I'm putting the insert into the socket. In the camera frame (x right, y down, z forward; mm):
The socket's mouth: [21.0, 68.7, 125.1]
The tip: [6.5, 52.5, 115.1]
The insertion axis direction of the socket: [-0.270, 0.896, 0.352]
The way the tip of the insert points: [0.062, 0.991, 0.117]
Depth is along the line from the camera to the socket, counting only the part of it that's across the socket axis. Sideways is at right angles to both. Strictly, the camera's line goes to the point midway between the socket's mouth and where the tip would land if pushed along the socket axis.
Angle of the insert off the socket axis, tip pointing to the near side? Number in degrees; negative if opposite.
6

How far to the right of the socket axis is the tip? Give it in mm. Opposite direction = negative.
-16.0

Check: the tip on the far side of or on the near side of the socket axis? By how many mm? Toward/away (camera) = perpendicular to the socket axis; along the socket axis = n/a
Near side, 10.9 mm

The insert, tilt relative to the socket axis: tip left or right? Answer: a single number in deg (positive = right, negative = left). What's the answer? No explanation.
23
